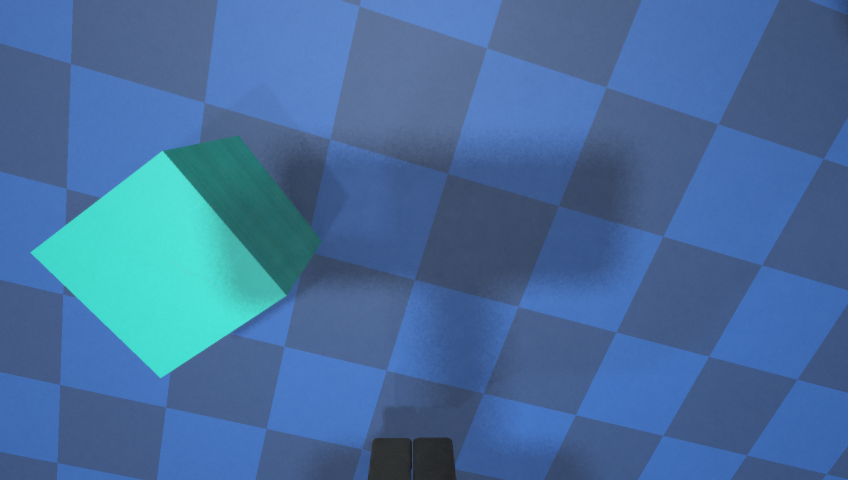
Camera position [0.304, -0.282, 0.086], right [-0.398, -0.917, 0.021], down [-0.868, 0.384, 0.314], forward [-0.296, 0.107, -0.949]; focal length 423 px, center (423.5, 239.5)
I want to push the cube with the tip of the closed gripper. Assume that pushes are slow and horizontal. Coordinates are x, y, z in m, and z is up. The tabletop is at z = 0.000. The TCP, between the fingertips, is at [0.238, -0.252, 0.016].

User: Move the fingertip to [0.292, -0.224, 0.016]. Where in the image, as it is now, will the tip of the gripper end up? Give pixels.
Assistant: [149, 293]

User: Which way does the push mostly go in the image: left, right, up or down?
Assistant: left

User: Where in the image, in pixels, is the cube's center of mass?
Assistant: [203, 245]

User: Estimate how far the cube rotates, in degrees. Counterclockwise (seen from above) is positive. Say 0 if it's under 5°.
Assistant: -43

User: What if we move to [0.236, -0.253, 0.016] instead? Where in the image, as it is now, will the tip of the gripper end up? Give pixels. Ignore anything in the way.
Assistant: [422, 462]
